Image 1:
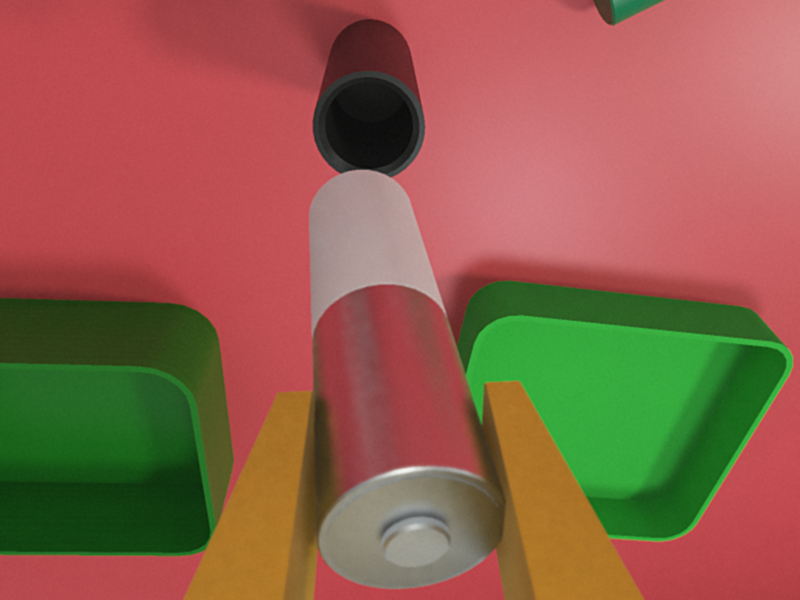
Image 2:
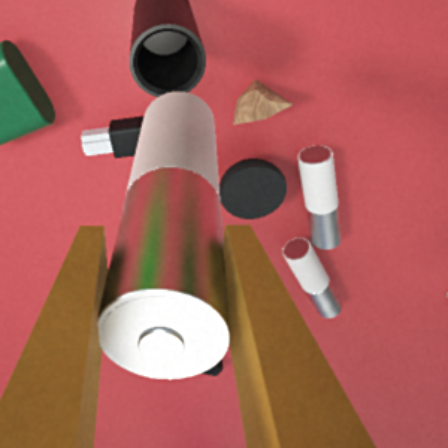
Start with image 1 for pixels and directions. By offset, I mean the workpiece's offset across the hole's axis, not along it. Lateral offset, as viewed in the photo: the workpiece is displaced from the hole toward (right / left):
Left
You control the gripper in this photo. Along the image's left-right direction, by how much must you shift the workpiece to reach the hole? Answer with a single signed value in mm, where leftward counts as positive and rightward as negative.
-1 mm
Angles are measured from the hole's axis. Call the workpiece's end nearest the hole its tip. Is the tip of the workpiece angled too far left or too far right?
Too far left
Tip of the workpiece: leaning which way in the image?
Left
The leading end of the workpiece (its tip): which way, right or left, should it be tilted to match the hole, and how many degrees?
Right, 6°
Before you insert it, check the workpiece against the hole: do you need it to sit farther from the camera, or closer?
Closer
